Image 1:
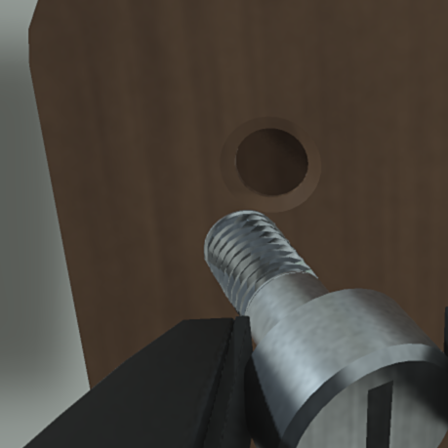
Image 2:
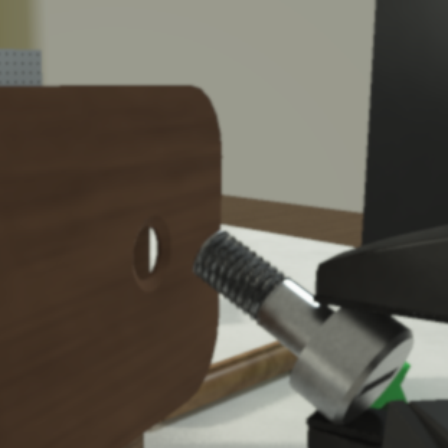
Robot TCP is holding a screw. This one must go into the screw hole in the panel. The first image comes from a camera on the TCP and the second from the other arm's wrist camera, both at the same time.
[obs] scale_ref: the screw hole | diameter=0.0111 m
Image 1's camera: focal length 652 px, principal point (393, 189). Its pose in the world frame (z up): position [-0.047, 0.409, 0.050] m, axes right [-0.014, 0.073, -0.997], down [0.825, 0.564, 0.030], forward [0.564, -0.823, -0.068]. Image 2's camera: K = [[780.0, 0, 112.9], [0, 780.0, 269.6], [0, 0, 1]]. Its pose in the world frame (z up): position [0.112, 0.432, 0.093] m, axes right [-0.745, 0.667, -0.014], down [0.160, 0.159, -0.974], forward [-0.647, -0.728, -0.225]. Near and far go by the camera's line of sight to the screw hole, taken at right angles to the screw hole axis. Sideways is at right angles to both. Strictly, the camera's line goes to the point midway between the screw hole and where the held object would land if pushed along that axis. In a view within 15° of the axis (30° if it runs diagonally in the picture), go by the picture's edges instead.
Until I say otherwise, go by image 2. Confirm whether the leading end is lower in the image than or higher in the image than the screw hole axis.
Higher
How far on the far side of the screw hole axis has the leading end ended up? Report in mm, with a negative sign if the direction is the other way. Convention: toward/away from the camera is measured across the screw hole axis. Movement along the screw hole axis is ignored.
-6.1
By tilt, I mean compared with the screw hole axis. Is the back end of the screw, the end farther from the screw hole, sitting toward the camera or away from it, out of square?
Toward the camera
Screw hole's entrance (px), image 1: (270, 165)
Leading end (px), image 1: (239, 241)
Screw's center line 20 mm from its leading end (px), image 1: (302, 330)
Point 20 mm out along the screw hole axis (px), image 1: (254, 213)
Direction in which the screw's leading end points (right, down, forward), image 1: [-0.51, -0.42, 0.75]
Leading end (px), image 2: (210, 252)
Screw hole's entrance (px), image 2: (152, 253)
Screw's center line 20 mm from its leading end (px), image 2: (296, 318)
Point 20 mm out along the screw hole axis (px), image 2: (247, 264)
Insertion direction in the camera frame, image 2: [-0.84, -0.11, 0.53]
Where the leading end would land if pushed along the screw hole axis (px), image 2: (137, 244)
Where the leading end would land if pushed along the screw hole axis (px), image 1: (254, 201)
